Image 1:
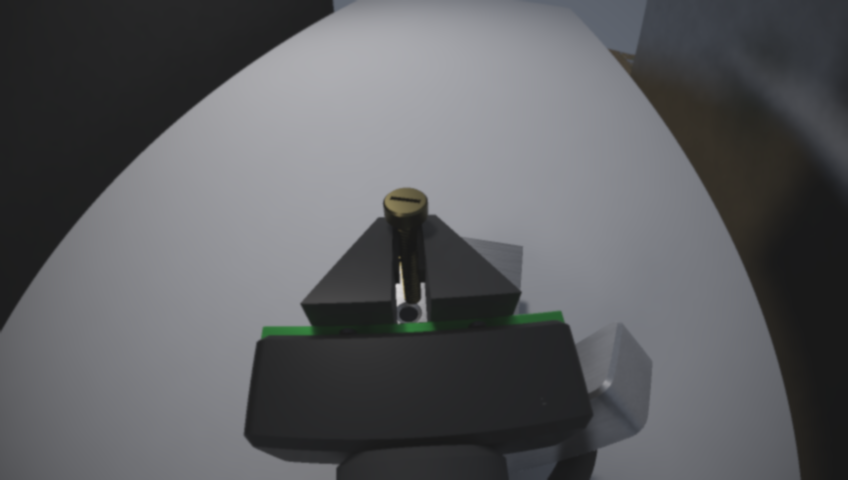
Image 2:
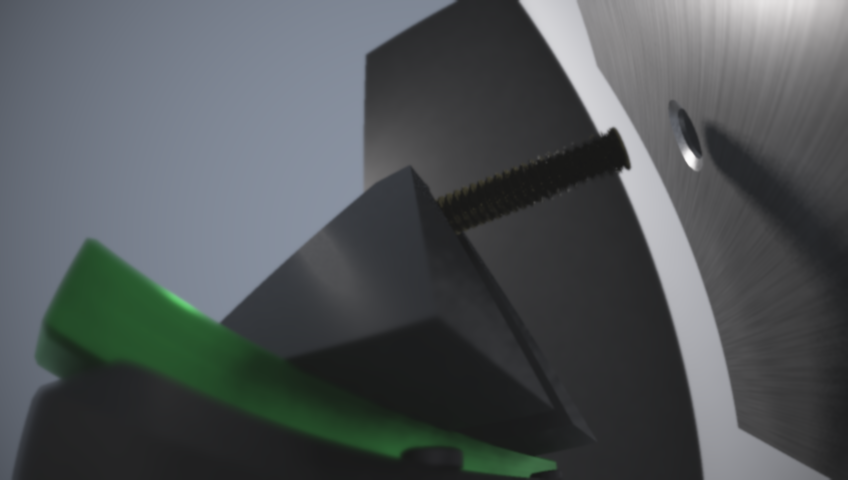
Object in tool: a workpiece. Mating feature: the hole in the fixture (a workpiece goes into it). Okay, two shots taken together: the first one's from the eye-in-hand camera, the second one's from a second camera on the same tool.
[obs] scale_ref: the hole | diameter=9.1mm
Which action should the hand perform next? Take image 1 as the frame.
Move the workpiece 2 mm left. Then slide it straight in.
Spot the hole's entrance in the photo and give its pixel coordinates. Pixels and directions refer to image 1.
(408, 312)
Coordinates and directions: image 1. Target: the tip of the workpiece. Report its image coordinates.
(412, 297)
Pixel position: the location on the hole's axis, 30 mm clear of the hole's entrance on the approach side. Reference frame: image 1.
(405, 272)
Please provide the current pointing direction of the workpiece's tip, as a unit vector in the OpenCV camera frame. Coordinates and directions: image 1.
[0.02, 0.71, 0.71]
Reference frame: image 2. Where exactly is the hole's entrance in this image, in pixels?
(685, 135)
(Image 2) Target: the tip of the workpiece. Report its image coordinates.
(623, 147)
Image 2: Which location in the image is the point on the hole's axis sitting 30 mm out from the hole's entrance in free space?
(530, 195)
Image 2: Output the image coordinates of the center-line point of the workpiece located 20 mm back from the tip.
(515, 189)
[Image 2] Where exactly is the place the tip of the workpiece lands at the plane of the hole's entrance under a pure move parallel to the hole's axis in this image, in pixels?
(683, 124)
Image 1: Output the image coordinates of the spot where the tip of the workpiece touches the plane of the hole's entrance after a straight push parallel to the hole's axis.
(413, 312)
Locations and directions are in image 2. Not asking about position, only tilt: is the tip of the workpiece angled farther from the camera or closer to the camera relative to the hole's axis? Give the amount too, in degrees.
1.4° closer
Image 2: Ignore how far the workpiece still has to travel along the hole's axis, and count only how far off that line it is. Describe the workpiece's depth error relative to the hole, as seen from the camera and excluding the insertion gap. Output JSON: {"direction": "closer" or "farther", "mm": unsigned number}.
{"direction": "closer", "mm": 2}
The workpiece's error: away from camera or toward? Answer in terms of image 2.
Toward the camera.
